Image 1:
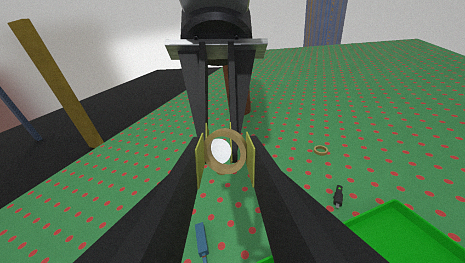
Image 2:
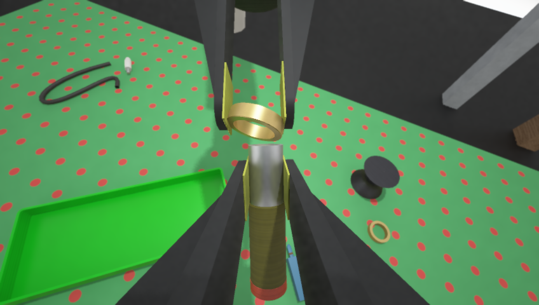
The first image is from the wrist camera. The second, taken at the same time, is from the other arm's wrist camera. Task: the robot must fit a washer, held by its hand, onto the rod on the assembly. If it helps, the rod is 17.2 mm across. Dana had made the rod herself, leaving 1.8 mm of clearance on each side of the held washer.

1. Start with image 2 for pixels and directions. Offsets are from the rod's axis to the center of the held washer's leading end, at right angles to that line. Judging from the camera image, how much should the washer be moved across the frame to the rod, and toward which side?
5 mm toward the right
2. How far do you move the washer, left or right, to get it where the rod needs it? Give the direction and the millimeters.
5 mm right
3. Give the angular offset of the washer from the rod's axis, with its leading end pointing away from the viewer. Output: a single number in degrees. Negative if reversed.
-20
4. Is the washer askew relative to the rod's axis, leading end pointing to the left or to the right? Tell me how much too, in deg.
17° left
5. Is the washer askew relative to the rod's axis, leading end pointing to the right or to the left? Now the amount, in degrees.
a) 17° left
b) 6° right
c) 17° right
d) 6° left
a
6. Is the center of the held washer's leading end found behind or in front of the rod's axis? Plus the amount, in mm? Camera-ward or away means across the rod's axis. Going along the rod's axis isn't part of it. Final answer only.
1 mm in front
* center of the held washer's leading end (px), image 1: (226, 149)
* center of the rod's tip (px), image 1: (218, 151)
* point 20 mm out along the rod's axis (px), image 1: (217, 151)
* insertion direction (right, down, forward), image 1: [-0.03, 0.11, 0.99]
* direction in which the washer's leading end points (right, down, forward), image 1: [0.25, -0.24, 0.94]
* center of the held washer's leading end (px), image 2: (253, 130)
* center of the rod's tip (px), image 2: (265, 144)
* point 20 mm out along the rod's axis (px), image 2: (264, 103)
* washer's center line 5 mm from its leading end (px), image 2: (256, 120)
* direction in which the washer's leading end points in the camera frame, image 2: [-0.27, 0.93, -0.25]
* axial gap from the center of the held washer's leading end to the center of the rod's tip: 7 mm
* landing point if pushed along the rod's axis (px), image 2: (254, 145)
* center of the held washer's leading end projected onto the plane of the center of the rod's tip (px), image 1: (226, 149)
